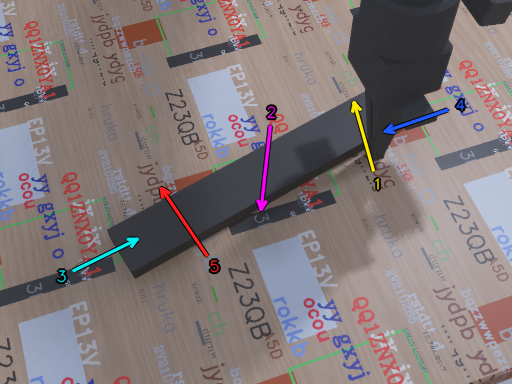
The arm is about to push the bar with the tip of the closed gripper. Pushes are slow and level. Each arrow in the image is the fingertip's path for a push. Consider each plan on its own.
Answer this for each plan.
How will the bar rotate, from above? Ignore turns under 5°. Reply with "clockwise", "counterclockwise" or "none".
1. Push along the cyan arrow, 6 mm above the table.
none
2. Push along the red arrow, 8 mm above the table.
clockwise
